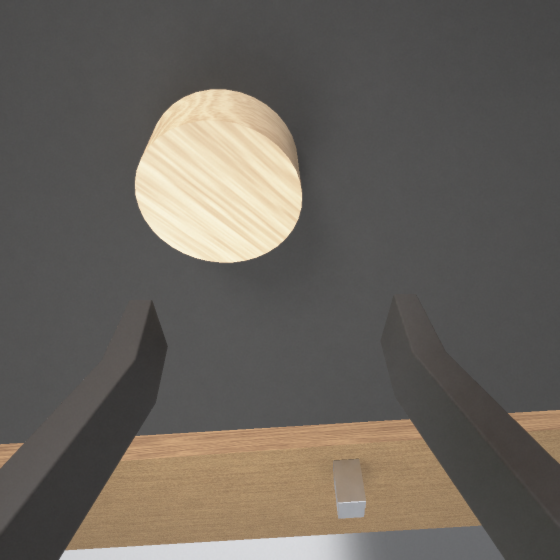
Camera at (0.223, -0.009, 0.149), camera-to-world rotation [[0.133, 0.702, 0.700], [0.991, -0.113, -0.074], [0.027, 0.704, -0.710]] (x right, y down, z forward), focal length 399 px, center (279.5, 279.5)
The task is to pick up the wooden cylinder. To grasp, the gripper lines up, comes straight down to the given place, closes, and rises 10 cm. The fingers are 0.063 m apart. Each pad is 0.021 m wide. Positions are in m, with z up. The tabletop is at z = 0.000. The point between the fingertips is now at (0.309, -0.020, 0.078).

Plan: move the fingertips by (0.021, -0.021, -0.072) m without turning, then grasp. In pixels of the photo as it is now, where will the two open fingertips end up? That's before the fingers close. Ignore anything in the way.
(160, 232) and (301, 229)

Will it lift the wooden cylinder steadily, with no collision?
No

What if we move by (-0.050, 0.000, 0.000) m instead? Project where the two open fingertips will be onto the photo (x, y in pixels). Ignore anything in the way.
(70, 161) and (400, 155)
